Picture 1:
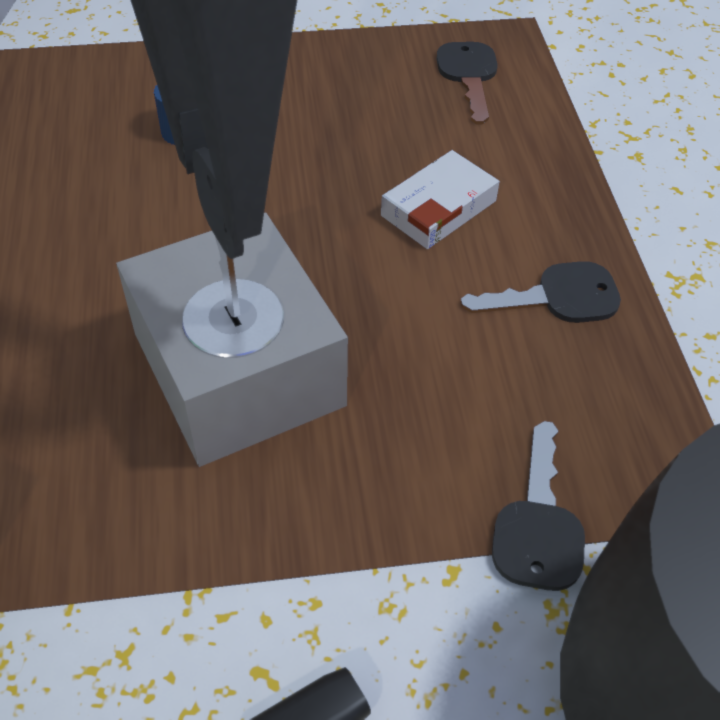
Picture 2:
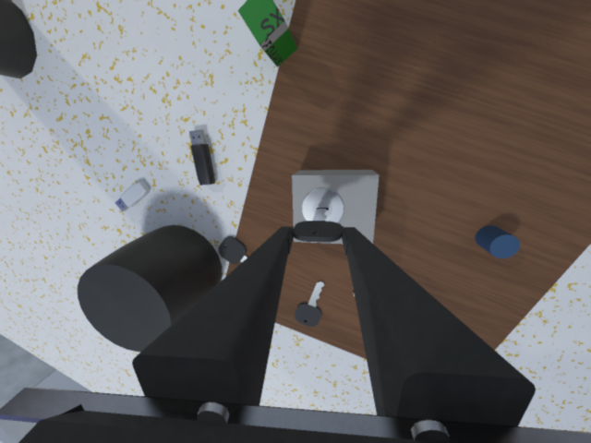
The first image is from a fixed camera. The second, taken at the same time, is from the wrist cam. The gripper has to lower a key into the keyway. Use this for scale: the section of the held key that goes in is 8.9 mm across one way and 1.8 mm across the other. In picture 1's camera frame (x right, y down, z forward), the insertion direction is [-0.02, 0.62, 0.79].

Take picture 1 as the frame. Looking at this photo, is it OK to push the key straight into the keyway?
Yes. It's lined up and straight, so push it straight in.
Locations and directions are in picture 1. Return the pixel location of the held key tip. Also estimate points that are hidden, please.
(232, 312)
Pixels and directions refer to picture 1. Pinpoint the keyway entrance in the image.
(232, 315)
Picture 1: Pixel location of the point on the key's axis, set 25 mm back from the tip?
(224, 255)
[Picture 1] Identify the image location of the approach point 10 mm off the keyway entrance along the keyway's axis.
(229, 294)
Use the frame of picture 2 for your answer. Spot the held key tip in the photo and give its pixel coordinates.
(322, 209)
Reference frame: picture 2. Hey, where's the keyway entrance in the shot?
(322, 208)
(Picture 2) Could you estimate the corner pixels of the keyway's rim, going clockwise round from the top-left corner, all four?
(316, 207), (328, 207), (328, 210), (316, 210)
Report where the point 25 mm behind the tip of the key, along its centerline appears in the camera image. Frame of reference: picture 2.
(320, 219)
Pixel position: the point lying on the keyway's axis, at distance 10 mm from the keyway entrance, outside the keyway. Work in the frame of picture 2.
(321, 212)
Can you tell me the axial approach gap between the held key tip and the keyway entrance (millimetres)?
1 mm
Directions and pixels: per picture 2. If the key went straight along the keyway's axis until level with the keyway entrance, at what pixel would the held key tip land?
(322, 209)
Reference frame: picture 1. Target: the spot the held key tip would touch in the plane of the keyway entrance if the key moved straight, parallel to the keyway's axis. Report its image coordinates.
(233, 315)
